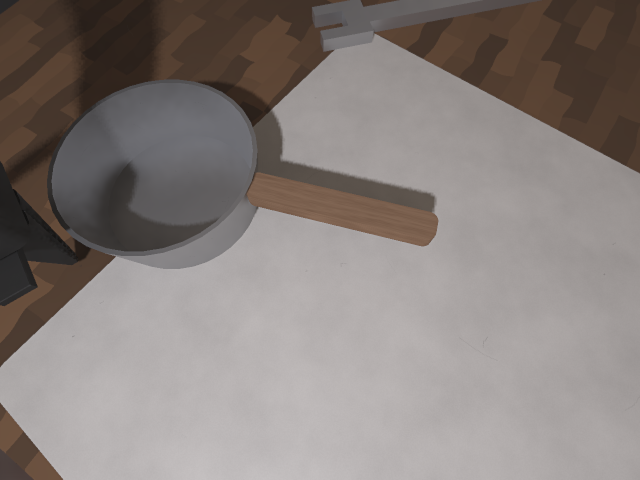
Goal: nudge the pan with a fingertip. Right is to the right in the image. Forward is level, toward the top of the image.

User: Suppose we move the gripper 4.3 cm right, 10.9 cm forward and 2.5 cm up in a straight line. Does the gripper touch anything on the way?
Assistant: Yes
